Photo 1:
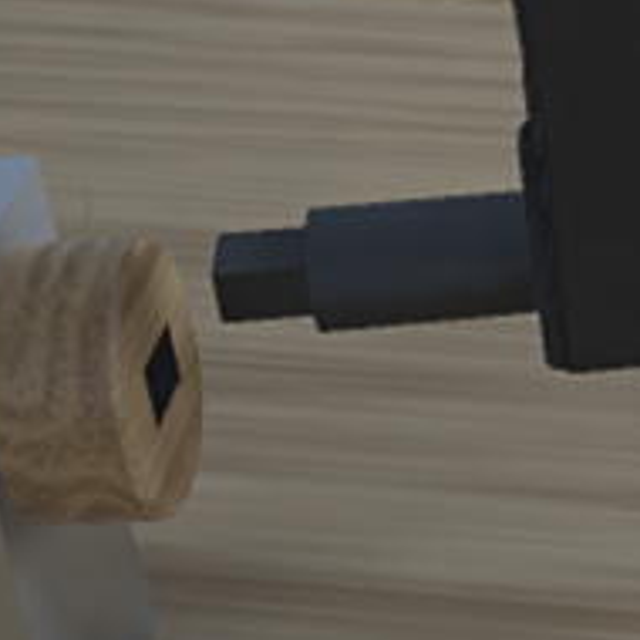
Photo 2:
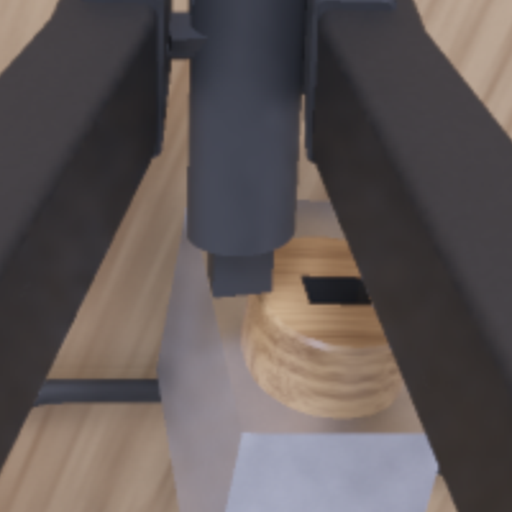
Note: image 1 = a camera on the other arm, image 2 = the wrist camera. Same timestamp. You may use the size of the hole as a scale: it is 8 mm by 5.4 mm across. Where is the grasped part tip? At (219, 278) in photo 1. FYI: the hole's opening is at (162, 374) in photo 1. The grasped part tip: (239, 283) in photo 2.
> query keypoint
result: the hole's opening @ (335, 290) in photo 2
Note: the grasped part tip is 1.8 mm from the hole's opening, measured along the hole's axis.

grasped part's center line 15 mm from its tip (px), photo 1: (407, 262)
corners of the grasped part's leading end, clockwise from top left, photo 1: (217, 233), (227, 282), (220, 324), (210, 275)
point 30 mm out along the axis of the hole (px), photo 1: (550, 361)
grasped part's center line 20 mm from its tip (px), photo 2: (244, 141)
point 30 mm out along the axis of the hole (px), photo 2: (385, 79)
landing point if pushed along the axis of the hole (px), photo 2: (236, 296)
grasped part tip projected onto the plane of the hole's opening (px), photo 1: (196, 279)
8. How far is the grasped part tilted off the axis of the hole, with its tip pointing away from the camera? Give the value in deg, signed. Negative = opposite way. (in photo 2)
2
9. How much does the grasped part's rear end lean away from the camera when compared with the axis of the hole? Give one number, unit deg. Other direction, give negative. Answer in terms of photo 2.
-2
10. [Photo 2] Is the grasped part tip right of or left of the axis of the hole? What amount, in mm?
left, 11.6 mm
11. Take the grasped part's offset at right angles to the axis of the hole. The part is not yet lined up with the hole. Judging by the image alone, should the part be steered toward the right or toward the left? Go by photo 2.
Toward the right
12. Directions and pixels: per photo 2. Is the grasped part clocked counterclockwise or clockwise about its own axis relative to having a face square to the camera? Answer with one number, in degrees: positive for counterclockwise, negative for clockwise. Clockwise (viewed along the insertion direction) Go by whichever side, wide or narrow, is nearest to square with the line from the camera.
11
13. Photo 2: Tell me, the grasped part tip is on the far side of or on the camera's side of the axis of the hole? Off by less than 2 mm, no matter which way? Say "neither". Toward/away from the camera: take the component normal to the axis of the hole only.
camera's side
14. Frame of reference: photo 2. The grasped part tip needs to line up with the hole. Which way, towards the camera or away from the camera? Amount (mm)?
away, 5.6 mm
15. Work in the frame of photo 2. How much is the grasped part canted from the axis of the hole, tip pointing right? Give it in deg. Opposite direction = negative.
8
